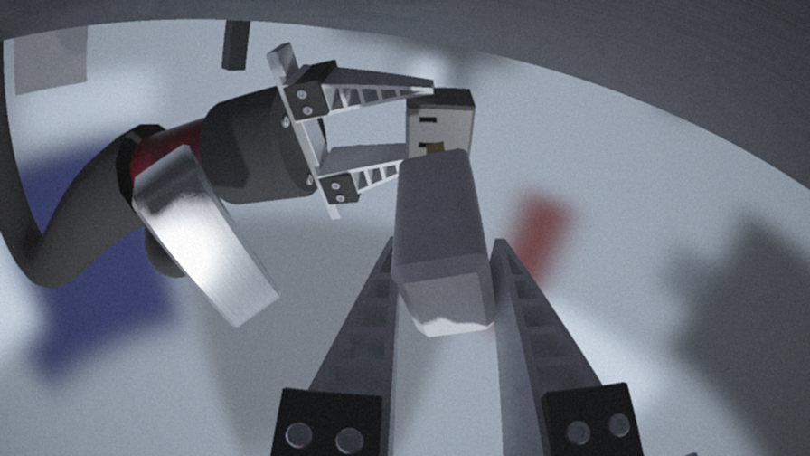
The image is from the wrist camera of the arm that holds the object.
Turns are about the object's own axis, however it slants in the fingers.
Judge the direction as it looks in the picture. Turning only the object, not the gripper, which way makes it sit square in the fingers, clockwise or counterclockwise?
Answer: Clockwise

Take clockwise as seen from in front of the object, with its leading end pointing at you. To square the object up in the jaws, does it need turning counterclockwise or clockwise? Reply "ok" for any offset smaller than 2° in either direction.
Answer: Counterclockwise
